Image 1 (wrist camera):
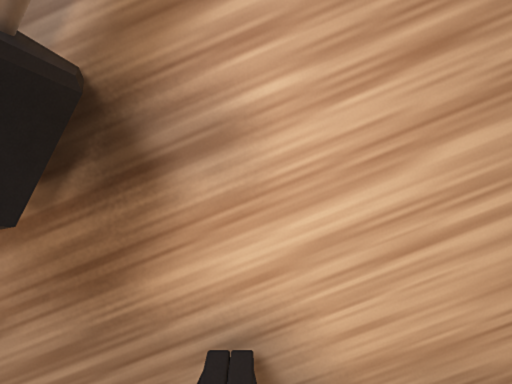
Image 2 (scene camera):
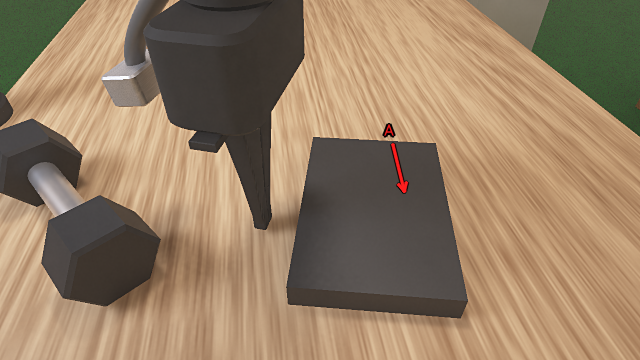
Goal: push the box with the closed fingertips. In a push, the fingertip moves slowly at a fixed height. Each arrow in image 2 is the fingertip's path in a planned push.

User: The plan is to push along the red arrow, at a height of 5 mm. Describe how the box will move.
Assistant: It slides, and turns clockwise by about 15° (seen from above).

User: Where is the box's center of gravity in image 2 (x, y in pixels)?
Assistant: (373, 211)
